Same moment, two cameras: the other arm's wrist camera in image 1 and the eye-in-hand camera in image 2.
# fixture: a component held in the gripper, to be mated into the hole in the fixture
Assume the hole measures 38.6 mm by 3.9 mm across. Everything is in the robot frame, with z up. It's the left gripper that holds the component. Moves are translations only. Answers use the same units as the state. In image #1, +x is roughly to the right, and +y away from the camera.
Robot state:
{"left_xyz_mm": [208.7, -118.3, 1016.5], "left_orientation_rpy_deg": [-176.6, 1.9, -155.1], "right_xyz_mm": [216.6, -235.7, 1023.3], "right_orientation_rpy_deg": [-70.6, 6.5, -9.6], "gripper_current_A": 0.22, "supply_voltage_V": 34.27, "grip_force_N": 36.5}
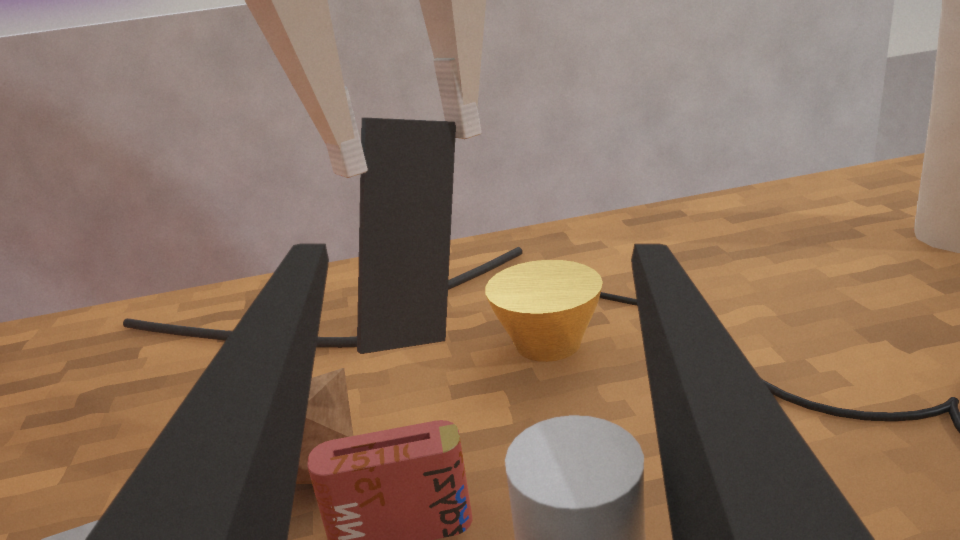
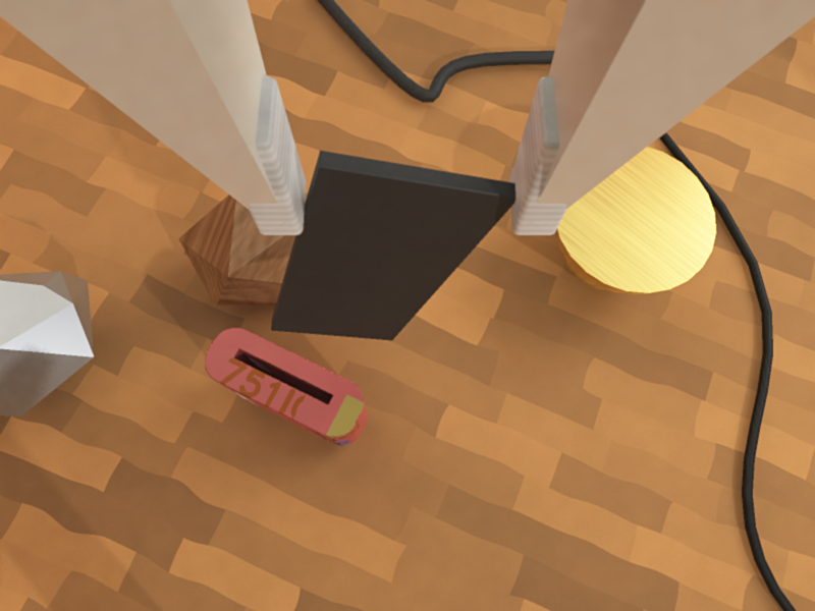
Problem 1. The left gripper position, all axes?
[208.7, -118.3, 1016.5]
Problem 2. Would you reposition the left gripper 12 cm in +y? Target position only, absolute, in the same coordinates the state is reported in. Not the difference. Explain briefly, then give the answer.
Now at [208.7, -118.3, 1016.5]
Move by [0.0, 120.0, 0.0]
x: 208.7 + 0.0 = 208.7
y: -118.3 + 120.0 = 1.7
z: 1016.5 + 0.0 = 1016.5
Answer: [208.7, 1.7, 1016.5]
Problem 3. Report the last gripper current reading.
0.22 A
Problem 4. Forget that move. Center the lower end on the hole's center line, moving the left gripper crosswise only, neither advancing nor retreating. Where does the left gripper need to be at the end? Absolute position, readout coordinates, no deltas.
[193.8, -134.9, 1016.5]
